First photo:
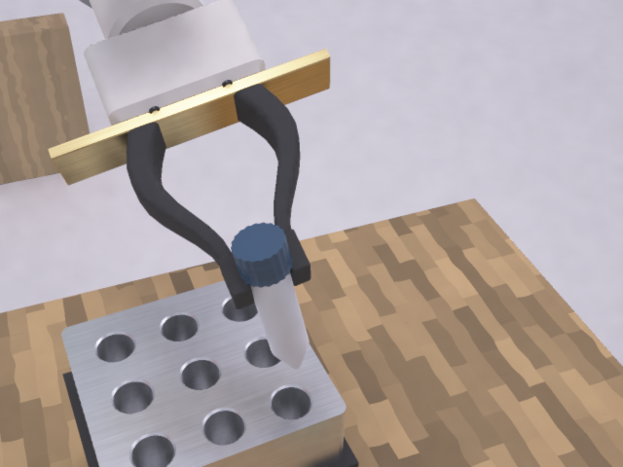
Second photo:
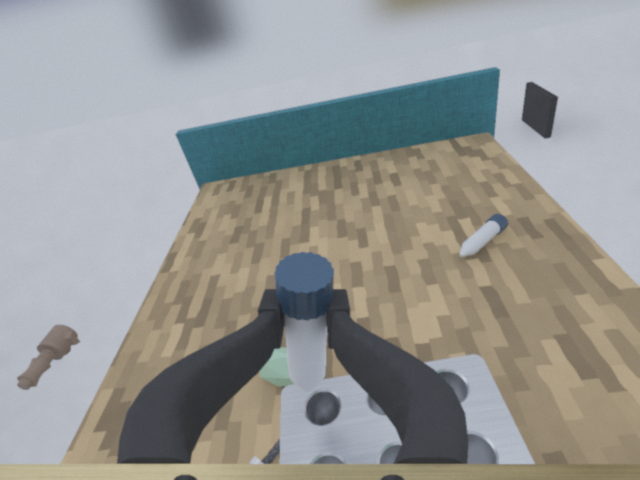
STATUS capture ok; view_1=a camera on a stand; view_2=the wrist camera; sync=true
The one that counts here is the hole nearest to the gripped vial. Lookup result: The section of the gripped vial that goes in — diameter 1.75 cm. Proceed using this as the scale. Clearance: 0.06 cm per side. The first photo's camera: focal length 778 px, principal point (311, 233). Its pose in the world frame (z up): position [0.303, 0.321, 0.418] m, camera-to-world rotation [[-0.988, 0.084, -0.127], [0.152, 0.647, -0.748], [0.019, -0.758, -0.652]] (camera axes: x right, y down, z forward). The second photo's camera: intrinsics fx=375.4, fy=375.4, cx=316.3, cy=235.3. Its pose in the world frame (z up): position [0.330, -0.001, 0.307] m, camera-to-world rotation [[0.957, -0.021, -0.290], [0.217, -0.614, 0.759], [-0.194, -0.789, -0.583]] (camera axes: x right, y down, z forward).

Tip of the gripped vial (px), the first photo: (296, 365)
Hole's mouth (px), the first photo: (291, 401)
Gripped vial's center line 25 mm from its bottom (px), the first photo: (285, 330)
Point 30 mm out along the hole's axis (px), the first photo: (291, 360)
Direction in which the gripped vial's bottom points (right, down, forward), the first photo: [0.17, 0.72, 0.68]
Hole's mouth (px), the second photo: (322, 406)
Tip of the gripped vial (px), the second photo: (307, 388)
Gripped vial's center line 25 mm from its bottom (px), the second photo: (306, 358)
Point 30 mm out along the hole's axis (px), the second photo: (311, 374)
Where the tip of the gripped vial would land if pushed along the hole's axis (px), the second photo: (316, 411)
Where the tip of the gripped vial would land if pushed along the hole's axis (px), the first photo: (295, 395)

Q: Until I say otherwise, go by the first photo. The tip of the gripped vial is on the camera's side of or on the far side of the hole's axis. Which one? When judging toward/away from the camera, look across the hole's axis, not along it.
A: Far side

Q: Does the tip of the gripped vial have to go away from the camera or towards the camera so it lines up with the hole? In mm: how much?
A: 3.5 mm towards

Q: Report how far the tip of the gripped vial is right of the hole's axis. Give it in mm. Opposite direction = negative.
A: +2.2

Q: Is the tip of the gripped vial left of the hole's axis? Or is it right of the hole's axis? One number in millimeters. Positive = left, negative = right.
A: -2.2

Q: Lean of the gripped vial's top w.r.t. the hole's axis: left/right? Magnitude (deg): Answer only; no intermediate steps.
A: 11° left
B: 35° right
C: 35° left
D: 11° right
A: A

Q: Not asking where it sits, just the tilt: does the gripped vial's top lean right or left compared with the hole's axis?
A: Left

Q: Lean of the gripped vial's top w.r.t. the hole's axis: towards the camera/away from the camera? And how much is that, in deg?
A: 2° towards
